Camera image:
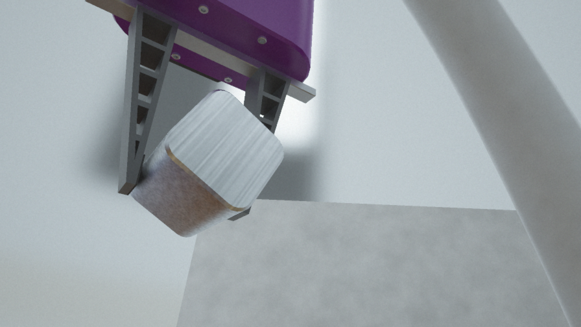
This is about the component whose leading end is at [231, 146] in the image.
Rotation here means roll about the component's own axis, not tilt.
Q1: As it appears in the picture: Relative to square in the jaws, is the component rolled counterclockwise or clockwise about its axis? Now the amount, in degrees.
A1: clockwise, 27°
